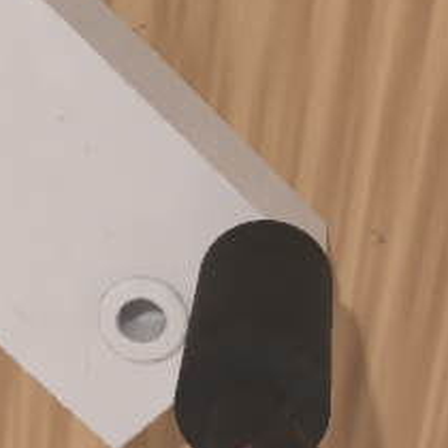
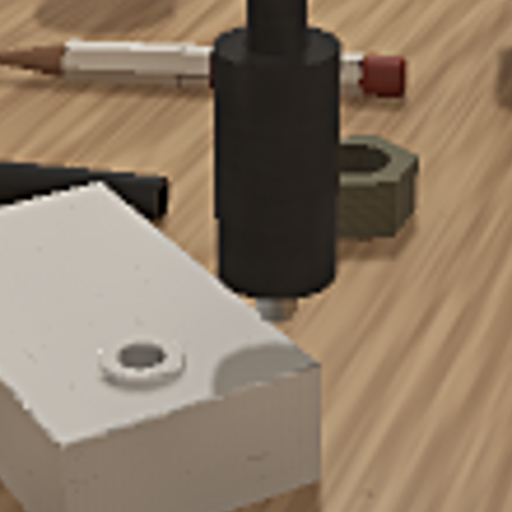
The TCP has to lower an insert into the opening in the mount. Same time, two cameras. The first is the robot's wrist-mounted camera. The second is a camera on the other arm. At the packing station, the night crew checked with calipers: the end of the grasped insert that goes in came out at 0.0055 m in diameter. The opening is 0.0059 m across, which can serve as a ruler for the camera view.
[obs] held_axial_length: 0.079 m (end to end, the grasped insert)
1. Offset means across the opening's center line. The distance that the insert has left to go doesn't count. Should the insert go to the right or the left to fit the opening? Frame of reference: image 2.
It should go to the left.
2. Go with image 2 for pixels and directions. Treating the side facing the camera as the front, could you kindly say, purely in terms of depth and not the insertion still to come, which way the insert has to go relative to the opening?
Toward the front
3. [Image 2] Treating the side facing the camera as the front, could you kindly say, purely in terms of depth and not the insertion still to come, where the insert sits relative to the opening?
Behind it
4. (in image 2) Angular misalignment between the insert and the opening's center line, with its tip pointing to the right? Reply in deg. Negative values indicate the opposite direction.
0
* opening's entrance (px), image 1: (141, 322)
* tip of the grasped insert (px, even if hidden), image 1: (267, 260)
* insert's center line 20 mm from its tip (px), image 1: (259, 334)
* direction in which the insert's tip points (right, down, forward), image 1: [0.16, -0.45, 0.88]
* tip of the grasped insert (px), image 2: (277, 316)
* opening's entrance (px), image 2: (141, 355)
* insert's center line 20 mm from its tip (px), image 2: (276, 171)
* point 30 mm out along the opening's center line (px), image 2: (131, 132)
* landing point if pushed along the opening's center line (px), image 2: (277, 331)
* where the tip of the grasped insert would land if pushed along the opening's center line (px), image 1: (268, 252)
